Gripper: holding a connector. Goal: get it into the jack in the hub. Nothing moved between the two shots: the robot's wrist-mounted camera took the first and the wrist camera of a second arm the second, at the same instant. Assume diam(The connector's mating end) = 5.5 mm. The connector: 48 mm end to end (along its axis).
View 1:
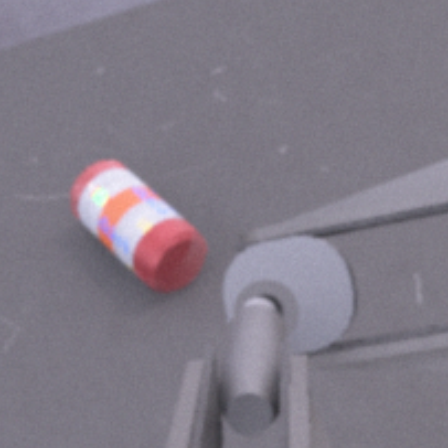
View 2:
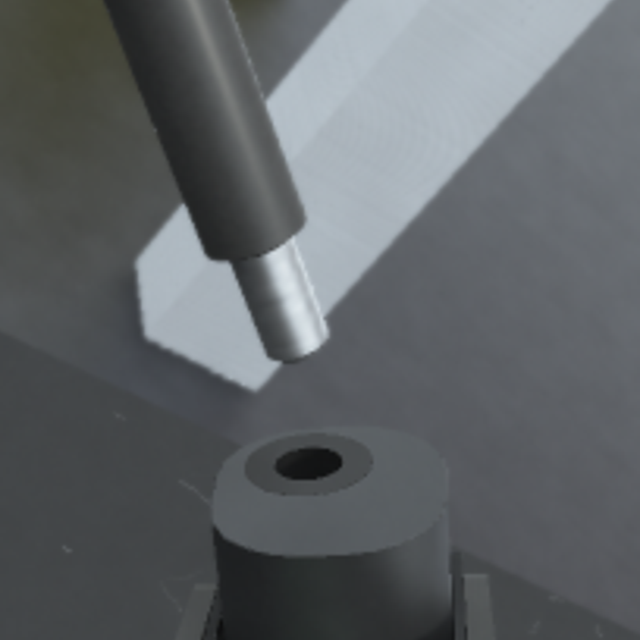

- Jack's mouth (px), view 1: (266, 312)
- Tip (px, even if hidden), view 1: (259, 312)
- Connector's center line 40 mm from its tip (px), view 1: (251, 393)
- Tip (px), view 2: (300, 351)
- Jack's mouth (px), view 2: (308, 464)
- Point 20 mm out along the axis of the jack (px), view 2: (289, 246)
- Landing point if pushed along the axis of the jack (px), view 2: (310, 463)
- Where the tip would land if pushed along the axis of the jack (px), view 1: (265, 311)
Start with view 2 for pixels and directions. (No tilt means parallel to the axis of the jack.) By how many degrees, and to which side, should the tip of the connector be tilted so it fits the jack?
14.6° to the left
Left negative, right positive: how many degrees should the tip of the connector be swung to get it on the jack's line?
-14.6°
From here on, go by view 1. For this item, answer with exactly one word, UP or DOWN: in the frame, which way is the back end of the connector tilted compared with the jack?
DOWN
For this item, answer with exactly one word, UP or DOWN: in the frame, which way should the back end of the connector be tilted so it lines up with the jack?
UP
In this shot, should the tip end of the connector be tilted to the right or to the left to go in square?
It should be tilted to the right.
